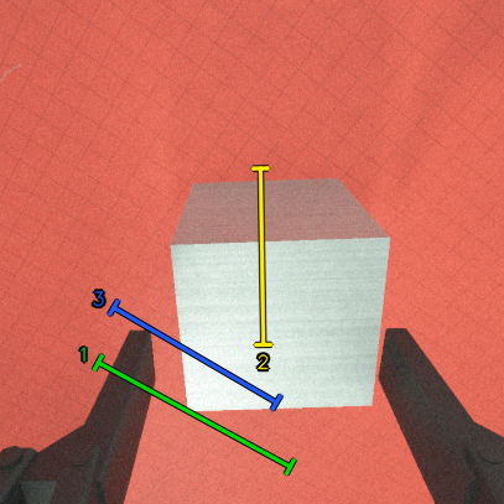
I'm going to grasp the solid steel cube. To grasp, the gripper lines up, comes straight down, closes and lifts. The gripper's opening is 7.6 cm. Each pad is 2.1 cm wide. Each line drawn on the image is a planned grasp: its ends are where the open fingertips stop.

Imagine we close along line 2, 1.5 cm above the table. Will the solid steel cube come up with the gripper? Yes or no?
Yes
